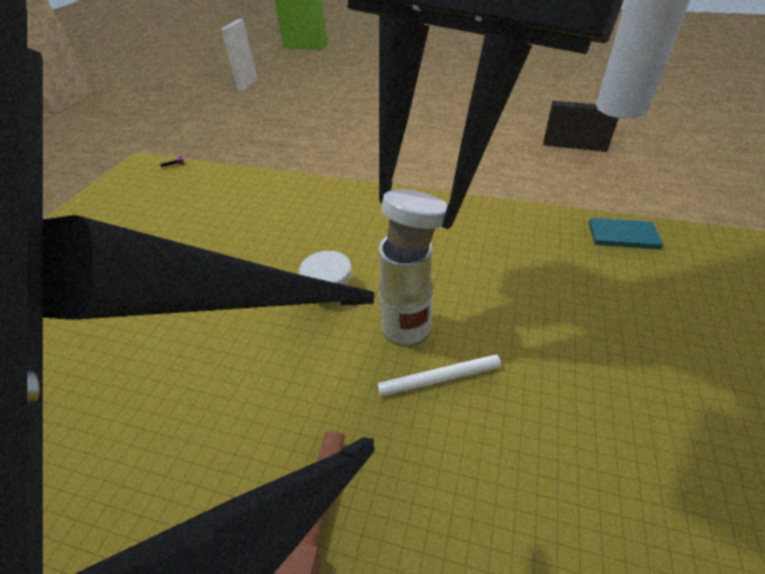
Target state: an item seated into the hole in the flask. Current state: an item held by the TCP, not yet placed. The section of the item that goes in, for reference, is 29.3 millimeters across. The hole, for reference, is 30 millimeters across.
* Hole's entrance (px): (405, 247)
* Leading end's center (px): (408, 240)
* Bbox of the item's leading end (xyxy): [387, 231, 429, 250]
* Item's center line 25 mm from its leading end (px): (416, 203)
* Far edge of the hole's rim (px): (405, 232)
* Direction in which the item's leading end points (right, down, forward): [-0.18, 0.86, 0.48]
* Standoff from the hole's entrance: 5 mm
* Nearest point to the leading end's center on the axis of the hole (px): (405, 241)
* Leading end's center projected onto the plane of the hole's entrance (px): (408, 246)

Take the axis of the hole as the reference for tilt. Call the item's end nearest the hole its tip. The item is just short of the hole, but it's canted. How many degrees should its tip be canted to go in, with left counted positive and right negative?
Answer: -12°

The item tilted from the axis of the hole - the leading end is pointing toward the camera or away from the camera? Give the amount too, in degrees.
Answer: Toward, 16°

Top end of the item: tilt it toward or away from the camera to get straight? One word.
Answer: toward

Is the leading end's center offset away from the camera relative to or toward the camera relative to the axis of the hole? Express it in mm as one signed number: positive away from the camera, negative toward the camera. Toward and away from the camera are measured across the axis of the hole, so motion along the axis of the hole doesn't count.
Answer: 1
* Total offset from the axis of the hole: 2 mm
